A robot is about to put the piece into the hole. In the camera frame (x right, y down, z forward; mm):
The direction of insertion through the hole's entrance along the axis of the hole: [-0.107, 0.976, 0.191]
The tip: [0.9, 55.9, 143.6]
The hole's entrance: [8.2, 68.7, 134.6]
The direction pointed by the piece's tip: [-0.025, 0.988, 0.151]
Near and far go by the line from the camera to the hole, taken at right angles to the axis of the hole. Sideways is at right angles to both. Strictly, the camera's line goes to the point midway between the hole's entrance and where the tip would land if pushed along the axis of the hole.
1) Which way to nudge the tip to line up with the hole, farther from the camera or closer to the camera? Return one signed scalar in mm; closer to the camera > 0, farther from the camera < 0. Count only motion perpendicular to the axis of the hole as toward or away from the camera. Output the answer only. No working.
10
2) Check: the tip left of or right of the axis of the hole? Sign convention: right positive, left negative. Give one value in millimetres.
-10
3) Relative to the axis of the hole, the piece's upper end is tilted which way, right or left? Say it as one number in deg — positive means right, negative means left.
-5
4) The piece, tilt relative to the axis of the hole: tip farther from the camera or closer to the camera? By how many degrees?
2° closer
